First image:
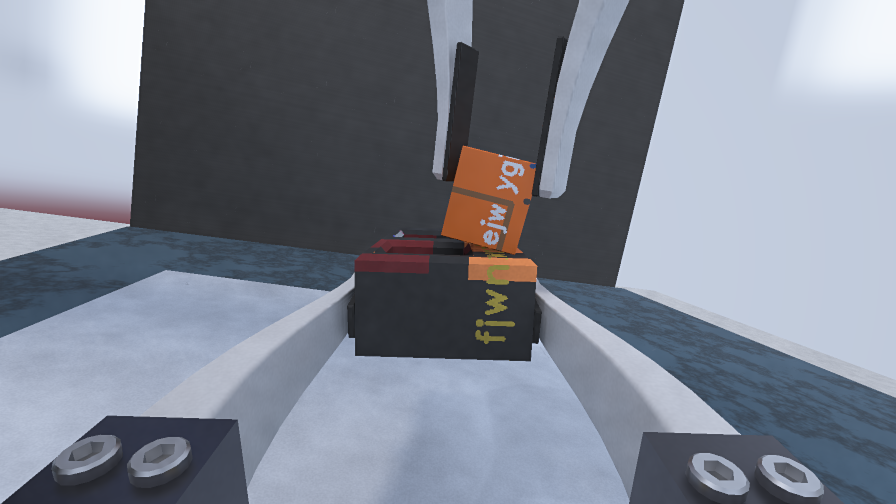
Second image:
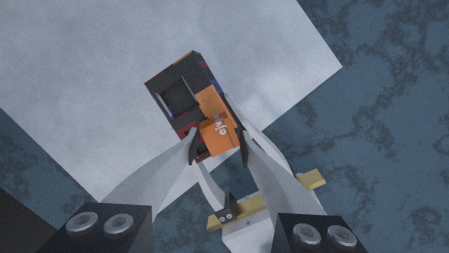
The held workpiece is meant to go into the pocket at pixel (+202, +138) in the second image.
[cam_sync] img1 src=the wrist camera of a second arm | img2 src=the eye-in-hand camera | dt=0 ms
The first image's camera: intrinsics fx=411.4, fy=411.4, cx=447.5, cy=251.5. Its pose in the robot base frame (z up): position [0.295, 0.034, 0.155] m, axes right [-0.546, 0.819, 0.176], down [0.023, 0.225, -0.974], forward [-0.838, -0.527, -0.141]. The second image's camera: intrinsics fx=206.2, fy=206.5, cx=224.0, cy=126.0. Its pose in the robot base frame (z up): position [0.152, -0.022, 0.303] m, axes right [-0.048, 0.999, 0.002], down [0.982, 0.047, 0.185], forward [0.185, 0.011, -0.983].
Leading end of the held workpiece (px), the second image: [217, 128]
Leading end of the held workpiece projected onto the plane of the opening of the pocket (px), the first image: [479, 248]

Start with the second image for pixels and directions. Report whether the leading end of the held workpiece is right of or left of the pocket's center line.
Right
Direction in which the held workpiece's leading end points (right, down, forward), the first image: [-0.24, 0.95, 0.22]
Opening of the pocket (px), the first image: [426, 247]
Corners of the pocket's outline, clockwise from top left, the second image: [182, 132], [206, 119], [221, 143], [198, 156]
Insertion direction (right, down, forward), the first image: [-0.03, 0.99, 0.15]

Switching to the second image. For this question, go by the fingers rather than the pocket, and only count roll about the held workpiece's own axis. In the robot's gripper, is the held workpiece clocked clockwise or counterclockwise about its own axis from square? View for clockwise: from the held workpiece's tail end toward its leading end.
Counterclockwise

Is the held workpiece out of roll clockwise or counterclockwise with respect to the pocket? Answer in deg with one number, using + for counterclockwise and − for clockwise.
-7

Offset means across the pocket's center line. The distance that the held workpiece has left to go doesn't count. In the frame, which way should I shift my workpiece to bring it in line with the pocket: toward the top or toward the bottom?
bottom

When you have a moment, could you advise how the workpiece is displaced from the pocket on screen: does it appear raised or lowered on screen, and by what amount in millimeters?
Raised, 9.2 mm
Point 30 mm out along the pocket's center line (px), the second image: [192, 152]
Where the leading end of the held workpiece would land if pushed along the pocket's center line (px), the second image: [218, 128]

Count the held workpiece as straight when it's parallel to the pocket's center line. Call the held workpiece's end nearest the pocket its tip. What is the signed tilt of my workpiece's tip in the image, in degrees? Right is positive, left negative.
-12°

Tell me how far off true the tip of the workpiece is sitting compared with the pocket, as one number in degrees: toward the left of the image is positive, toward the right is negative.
12°
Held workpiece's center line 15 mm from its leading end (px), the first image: [492, 191]

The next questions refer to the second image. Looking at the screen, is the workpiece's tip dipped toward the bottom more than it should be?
Yes

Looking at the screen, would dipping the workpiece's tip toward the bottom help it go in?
No
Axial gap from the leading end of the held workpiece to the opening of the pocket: 2.9 mm
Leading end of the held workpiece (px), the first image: [479, 239]

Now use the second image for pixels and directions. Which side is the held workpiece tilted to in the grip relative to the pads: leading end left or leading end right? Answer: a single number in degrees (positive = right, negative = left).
-5
